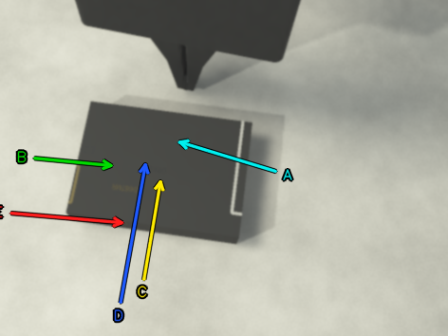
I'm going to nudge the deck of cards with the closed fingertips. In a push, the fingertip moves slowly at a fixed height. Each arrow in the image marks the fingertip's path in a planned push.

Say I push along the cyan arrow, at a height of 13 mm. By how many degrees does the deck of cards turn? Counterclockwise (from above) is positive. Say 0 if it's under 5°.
17
